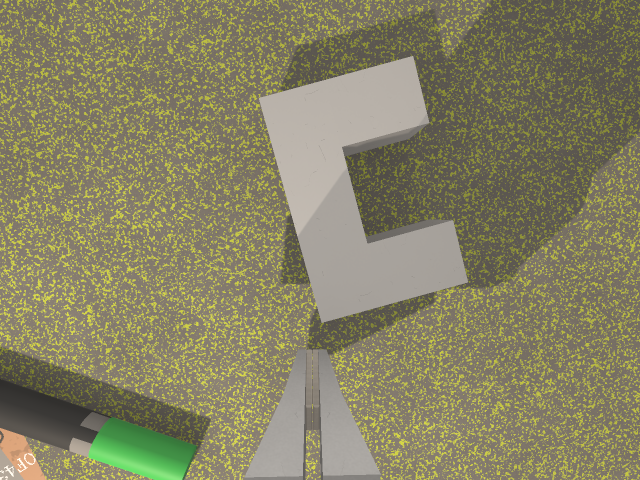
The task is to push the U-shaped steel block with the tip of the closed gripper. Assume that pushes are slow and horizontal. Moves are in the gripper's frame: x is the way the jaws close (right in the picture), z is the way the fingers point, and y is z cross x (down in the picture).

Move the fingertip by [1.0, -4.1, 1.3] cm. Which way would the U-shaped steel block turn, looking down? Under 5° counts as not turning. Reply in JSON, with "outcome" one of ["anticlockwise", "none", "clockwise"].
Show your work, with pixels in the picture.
The push goes from [312, 360] to [334, 262].
In the picture, it goes mostly up.
The center of mass is at [351, 197].
The push's line passes through the center of mass.
Pushing up, through the center of mass, slides it with almost no turn.
Answer: {"outcome": "none"}
